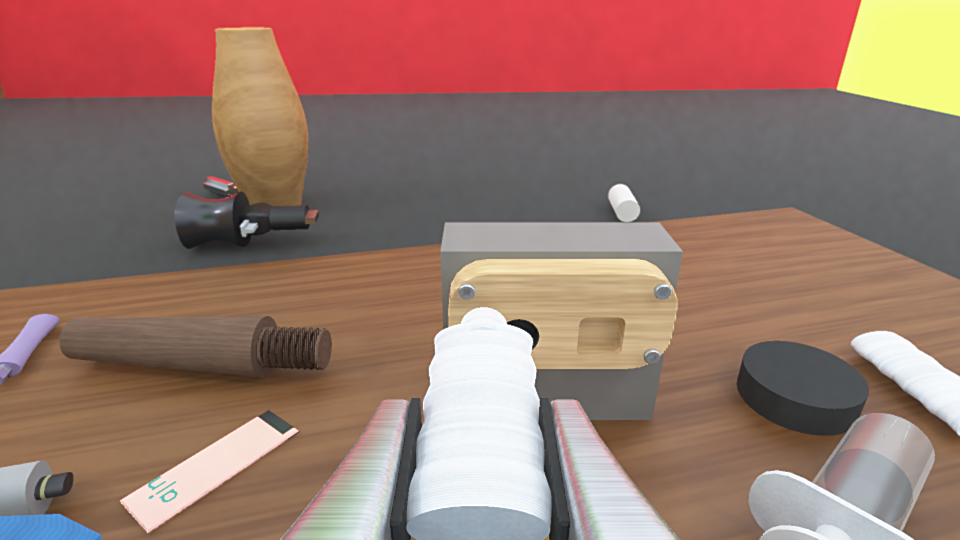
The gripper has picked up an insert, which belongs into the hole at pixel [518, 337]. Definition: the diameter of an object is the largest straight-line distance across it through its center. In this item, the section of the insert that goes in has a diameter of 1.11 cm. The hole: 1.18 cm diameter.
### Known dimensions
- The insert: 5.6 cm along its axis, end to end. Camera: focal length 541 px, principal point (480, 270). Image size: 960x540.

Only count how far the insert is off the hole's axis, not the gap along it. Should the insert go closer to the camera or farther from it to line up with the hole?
Farther
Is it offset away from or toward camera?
Toward
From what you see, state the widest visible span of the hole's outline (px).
40
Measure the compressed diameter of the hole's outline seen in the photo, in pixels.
33
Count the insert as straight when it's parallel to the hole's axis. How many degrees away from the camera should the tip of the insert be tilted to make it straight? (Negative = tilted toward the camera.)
-2°
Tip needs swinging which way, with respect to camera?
Toward the camera.
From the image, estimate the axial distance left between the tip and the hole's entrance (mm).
25.7
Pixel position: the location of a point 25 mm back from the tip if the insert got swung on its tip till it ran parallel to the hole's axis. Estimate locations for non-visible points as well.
(484, 395)
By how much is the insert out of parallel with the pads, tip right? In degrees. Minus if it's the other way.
1
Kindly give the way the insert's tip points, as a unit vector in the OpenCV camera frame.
[0.02, -0.42, 0.91]
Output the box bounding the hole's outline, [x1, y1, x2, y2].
[498, 320, 538, 353]
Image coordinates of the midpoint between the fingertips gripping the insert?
(479, 420)
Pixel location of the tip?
(483, 327)
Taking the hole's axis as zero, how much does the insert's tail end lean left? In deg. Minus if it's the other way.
1
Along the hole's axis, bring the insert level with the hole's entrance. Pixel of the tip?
(483, 277)
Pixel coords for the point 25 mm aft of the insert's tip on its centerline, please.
(482, 392)
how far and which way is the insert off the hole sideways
8.8 mm left
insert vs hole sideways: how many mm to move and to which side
8.8 mm, right
